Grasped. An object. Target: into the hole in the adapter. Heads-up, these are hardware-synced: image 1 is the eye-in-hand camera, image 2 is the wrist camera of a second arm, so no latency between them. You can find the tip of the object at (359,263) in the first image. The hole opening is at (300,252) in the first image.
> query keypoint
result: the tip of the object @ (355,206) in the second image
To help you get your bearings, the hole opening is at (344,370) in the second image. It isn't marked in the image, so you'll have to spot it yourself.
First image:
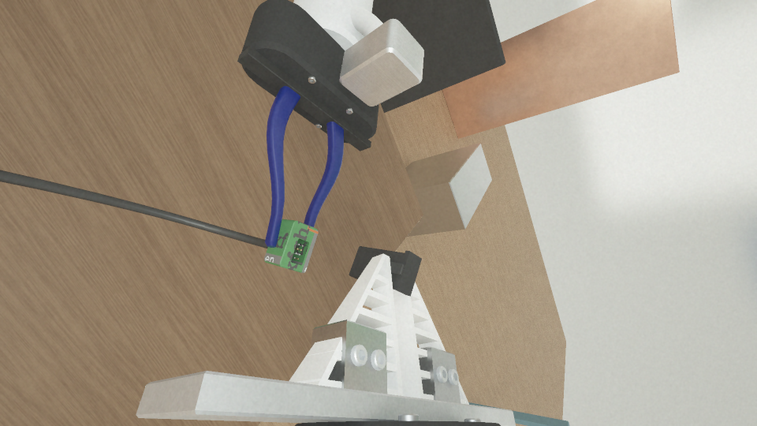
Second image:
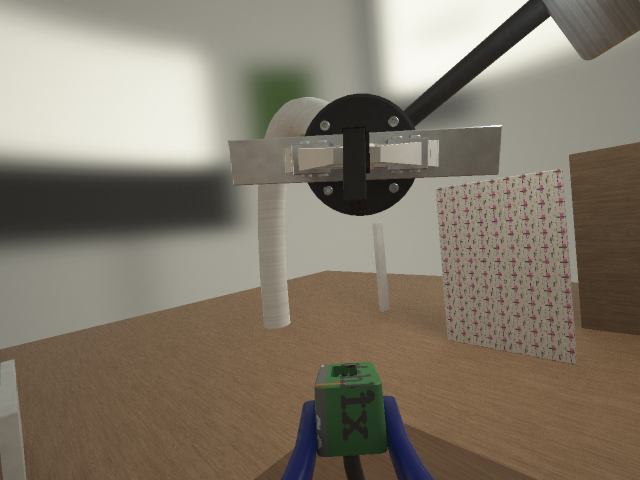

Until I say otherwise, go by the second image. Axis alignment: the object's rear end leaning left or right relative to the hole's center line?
right

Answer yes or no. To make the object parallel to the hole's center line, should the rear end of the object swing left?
yes

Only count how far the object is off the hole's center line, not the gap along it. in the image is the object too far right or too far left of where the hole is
too far right

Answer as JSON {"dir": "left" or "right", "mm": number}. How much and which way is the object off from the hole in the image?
{"dir": "right", "mm": 8}

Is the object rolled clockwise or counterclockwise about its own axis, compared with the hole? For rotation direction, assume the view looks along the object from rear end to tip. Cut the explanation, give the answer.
clockwise

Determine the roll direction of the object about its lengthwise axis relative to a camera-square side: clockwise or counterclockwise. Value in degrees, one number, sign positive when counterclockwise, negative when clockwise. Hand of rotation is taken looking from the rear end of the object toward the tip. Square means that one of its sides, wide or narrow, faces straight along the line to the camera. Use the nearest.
-2
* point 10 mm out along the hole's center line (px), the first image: (311,254)
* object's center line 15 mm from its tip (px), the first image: (385,268)
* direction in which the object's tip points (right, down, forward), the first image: [-0.70, -0.03, 0.71]
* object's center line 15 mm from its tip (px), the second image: (355,165)
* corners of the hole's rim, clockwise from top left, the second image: (332,366), (355,364), (357,375), (330,377)
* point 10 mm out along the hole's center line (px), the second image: (341,336)
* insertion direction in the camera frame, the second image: [0.06, 0.98, -0.21]
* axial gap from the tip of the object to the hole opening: 52 mm
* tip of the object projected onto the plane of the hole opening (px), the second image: (368,369)
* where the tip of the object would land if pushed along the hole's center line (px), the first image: (289,248)

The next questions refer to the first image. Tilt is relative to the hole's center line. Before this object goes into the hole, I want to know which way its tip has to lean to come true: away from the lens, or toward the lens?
Toward the lens

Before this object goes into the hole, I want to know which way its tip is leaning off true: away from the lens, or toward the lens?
Away from the lens
